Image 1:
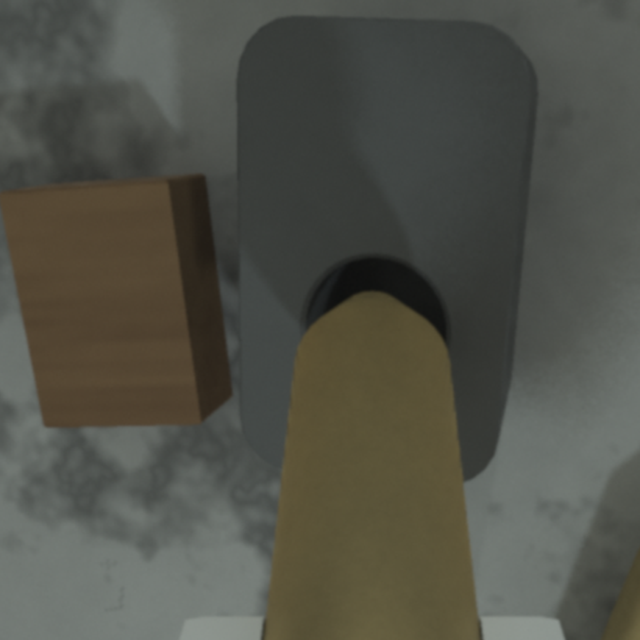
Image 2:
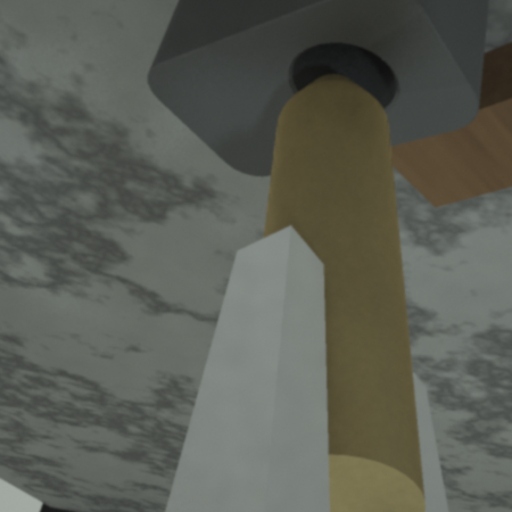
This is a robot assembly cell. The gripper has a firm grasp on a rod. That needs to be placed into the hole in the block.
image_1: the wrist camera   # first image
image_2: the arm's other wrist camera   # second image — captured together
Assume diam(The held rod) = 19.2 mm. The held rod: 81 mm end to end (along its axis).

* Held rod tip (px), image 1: (372, 324)
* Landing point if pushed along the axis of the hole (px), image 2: (336, 86)
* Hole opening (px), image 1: (374, 331)
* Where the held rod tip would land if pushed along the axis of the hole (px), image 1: (375, 320)

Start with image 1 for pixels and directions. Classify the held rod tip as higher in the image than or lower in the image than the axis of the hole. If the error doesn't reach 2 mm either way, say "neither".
neither

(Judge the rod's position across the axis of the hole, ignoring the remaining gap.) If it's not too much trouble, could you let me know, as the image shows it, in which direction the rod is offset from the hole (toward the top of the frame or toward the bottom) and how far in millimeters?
Toward the top of the frame, 1.5 mm
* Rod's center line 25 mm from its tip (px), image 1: (372, 435)
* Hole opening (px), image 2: (343, 84)
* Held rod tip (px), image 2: (333, 98)
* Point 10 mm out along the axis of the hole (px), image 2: (334, 126)

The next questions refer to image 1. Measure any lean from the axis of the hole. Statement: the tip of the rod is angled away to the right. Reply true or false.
false

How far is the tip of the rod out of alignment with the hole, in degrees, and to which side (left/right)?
10 degrees, left
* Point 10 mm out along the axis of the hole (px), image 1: (360, 348)

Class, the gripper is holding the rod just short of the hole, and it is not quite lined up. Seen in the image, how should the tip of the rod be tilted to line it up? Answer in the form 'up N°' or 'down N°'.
down 18°
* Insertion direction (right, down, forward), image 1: [0.18, -0.37, 0.91]
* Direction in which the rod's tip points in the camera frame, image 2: [0.00, -0.64, 0.77]

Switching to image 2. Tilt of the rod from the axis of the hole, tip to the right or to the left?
Left

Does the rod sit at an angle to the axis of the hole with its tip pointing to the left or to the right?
Left
